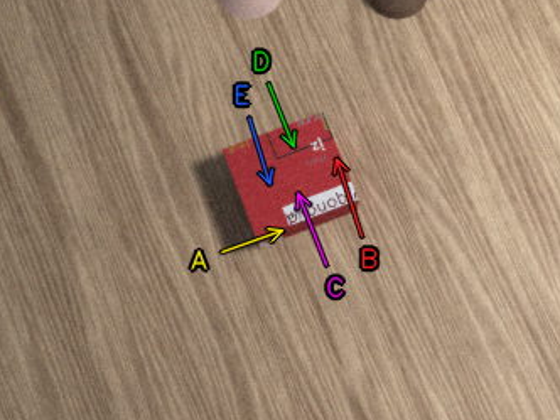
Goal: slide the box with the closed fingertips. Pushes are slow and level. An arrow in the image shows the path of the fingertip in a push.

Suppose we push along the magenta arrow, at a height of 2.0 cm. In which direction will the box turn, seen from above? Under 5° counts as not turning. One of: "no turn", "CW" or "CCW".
no turn

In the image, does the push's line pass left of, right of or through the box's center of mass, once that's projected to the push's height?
Through it

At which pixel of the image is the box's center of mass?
(291, 180)

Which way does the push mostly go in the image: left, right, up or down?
up

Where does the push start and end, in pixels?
From (326, 265) to (298, 194)
